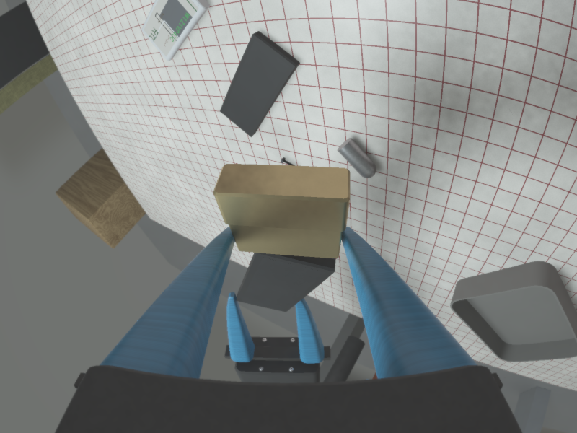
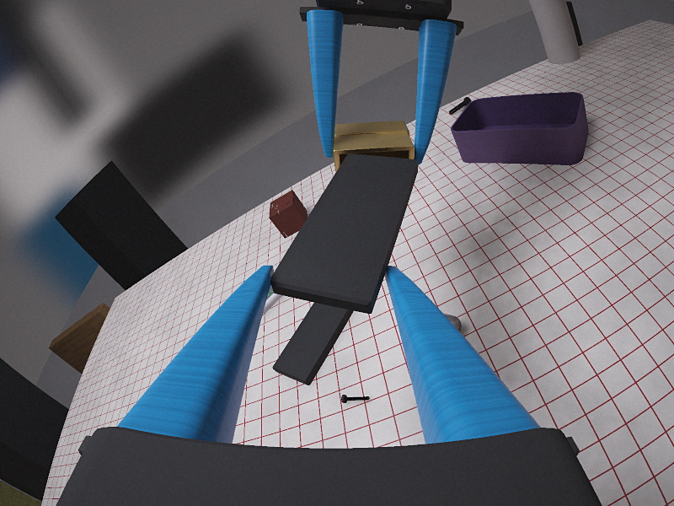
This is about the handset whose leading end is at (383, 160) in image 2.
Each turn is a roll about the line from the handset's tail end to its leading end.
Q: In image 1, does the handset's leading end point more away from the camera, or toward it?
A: Toward
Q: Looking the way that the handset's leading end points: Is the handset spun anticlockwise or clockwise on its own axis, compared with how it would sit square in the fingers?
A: Anticlockwise
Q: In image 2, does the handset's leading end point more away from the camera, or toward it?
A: Away
